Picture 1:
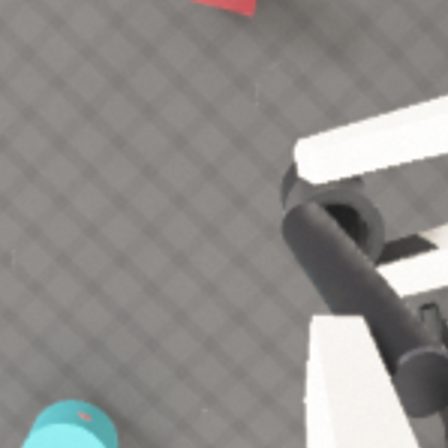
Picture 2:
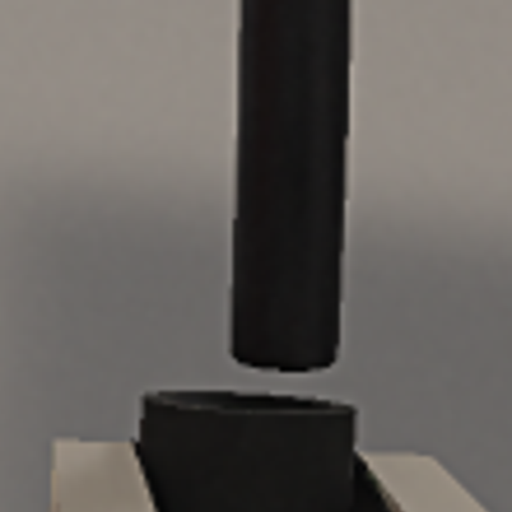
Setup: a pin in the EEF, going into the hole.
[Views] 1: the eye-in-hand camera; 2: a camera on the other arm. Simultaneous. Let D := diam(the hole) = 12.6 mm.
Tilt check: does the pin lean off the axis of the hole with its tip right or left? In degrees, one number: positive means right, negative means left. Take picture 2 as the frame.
1
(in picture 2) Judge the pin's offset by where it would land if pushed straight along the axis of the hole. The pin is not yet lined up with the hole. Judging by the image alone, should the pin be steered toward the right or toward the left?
Toward the left
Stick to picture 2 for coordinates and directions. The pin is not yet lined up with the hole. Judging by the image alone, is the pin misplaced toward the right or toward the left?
Toward the right
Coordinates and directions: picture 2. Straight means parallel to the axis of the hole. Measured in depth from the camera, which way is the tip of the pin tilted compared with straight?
Away from the camera
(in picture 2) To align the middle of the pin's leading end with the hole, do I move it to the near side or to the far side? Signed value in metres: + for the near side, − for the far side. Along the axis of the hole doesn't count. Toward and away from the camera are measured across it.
0.006
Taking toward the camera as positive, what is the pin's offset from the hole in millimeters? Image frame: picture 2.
-6 mm
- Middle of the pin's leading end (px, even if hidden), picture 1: [306, 227]
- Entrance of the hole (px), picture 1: [337, 235]
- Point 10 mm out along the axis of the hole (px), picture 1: [342, 249]
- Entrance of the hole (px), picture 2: [249, 402]
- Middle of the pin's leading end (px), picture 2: [283, 361]
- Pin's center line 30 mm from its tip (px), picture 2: [294, 33]
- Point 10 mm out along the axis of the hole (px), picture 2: [256, 289]
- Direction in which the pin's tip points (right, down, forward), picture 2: [0.00, 0.97, 0.25]
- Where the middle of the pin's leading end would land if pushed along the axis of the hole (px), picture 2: [281, 397]
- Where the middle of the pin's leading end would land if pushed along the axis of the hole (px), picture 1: [305, 222]
